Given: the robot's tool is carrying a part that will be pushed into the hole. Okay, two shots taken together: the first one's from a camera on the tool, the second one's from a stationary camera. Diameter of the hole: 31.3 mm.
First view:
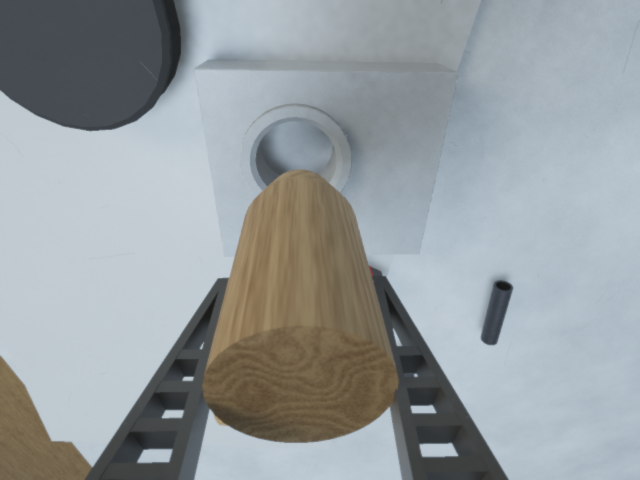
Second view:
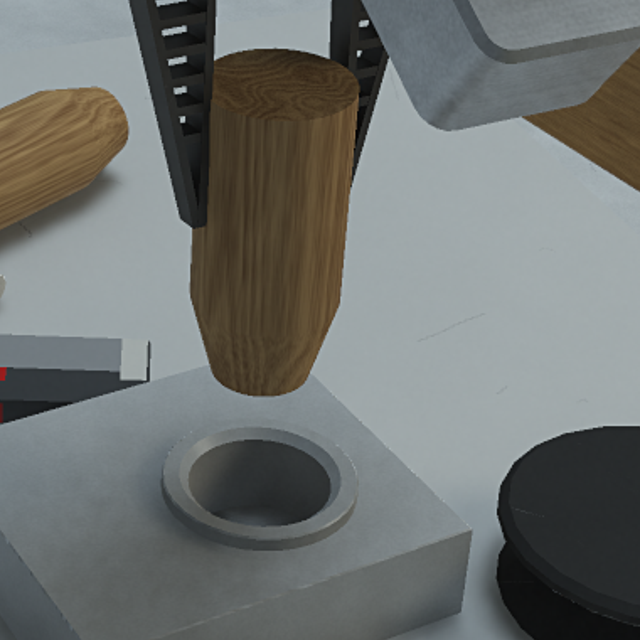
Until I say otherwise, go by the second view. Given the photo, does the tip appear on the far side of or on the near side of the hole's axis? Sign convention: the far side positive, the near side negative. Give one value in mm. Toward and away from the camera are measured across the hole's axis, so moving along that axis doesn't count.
-0.3
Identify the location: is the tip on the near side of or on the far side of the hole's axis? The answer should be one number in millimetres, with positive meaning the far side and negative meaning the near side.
-0.3
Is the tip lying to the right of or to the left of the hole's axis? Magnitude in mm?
Left, 1.6 mm
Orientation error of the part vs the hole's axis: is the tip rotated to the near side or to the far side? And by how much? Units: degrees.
0 degrees
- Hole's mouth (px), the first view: (296,164)
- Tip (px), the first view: (300,200)
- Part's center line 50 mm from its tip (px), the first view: (301,315)
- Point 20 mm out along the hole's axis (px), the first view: (296,186)
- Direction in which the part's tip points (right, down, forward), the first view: [-0.05, -0.55, 0.83]
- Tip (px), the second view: (259,368)
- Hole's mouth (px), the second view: (260,475)
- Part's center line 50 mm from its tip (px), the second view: (273,160)
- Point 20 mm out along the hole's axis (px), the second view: (265,400)
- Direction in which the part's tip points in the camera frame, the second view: [-0.02, 0.85, 0.53]
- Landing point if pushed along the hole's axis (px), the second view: (252,475)
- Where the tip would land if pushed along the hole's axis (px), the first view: (300,165)
